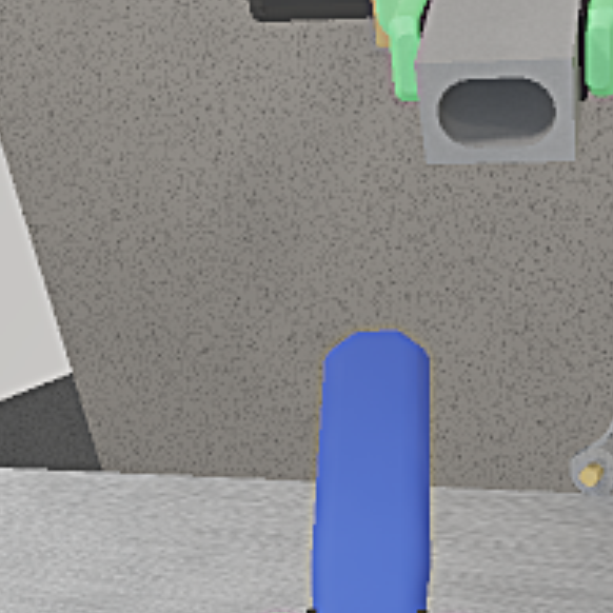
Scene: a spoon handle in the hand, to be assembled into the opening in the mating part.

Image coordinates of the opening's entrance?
(496, 113)
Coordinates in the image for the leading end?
(377, 343)
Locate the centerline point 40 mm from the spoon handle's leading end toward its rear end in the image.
(370, 575)
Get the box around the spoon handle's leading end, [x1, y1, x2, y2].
[346, 330, 408, 355]
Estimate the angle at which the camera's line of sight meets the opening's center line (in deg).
31 degrees
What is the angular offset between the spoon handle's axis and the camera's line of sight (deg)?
39 degrees
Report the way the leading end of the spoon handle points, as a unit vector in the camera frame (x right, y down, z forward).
[0.00, -0.77, 0.63]
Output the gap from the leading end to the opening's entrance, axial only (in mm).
59.1 mm
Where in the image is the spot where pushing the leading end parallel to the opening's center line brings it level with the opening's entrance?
(437, 100)
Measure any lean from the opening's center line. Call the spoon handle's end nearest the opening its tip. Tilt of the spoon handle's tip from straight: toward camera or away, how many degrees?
Away, 2°
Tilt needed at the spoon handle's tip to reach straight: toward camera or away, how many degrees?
Toward, 2°
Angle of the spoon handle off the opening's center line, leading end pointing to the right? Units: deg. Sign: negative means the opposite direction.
-8
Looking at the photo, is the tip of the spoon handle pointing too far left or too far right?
It's pointing too far left.
